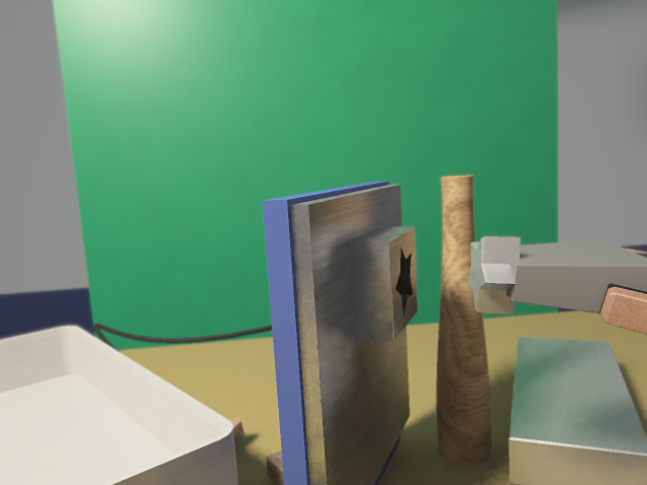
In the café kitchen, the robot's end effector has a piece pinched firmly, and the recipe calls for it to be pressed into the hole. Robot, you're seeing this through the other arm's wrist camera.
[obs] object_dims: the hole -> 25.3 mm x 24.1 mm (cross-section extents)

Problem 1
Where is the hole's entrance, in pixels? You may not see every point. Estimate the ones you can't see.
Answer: [405, 279]

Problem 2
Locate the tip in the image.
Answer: [475, 271]

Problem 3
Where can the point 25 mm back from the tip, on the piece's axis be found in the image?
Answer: [556, 274]

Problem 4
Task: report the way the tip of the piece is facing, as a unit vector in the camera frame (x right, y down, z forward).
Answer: [-1.00, -0.03, 0.04]

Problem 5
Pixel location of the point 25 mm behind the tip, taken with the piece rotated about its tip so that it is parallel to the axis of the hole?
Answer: [562, 273]

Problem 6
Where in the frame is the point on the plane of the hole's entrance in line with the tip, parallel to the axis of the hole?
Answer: [398, 270]

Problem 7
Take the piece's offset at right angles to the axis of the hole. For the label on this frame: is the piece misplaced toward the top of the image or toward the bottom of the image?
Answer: Top

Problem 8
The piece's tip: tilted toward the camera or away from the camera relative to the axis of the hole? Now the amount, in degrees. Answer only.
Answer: toward, 21°

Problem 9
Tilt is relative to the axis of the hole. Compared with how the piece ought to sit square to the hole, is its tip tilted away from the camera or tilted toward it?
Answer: Toward it

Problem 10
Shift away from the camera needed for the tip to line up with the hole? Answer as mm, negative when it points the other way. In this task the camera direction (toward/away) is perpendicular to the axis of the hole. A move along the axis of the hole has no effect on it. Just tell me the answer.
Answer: 9.6

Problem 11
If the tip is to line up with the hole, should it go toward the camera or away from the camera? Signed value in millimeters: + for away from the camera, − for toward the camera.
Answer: 9.6

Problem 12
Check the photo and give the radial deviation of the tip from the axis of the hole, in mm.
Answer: 10.1 mm

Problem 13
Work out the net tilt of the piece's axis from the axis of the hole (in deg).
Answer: 21°
